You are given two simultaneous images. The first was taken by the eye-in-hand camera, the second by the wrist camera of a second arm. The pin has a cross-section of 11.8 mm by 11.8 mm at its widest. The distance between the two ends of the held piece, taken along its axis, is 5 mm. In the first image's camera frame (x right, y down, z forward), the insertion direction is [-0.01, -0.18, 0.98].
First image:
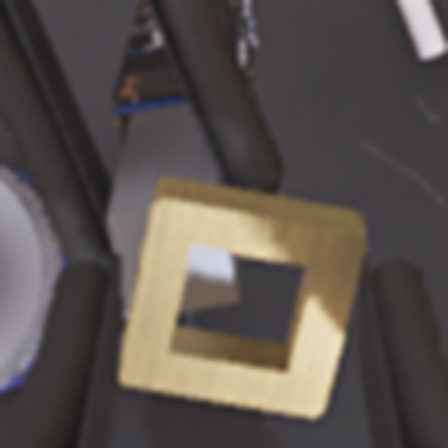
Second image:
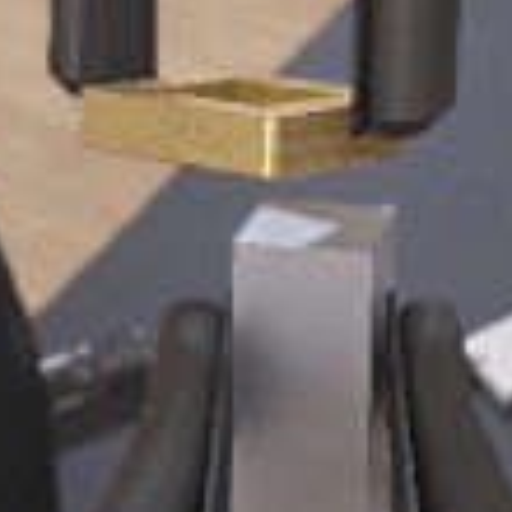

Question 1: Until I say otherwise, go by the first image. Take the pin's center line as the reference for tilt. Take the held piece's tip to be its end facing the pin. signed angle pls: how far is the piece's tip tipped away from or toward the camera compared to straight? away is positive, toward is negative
-7.6°
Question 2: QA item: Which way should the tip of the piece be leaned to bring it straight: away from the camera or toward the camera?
The tip should be leaned 7.6° away from the camera.
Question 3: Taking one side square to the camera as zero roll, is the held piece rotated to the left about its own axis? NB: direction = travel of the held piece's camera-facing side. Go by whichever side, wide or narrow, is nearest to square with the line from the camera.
No
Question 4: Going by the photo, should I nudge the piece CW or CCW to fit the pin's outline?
Nudge it 22.1° CCW.
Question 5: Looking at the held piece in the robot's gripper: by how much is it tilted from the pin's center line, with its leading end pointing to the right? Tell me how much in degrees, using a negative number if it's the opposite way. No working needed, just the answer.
-1.2
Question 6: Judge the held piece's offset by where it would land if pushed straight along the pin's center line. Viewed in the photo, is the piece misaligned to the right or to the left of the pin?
Right
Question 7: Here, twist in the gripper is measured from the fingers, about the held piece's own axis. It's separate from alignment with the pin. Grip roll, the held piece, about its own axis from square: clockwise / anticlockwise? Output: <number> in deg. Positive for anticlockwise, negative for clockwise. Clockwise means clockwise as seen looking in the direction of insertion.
-12.1
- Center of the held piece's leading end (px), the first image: (240, 283)
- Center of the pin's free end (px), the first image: (172, 259)
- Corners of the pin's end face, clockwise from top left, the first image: (107, 216), (217, 197), (237, 302), (128, 320)
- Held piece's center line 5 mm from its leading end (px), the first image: (240, 310)
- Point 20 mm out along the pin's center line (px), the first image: (163, 344)
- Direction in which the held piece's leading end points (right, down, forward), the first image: [-0.02, -0.30, 0.95]
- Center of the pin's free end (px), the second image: (317, 224)
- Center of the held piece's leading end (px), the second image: (244, 149)
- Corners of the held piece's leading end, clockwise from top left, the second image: (74, 146), (221, 123), (407, 152), (271, 182)
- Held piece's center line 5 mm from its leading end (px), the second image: (246, 93)
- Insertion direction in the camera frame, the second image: [-0.01, 0.99, 0.16]
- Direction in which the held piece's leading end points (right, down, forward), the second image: [-0.05, 1.00, 0.03]
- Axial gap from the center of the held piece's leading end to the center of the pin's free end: 6 mm
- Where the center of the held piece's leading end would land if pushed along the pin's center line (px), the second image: (243, 212)
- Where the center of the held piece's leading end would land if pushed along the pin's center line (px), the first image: (240, 261)
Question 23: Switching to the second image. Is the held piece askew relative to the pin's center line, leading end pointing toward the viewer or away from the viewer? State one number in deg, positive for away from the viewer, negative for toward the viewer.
-7.3
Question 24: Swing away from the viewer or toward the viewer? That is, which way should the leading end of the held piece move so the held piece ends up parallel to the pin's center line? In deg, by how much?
7.3° away
